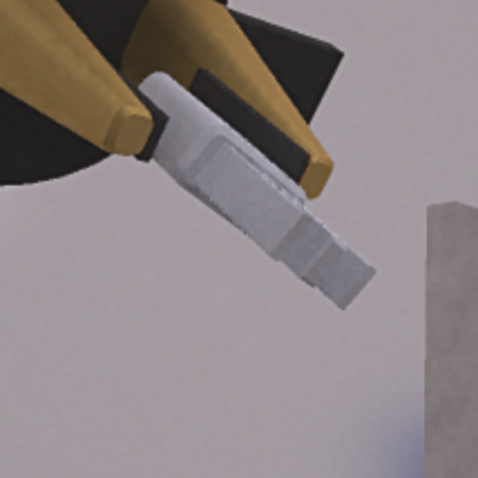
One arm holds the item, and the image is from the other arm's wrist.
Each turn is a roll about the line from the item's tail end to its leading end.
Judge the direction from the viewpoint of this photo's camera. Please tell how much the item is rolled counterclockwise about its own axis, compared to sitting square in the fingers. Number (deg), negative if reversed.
-19
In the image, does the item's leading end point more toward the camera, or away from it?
toward
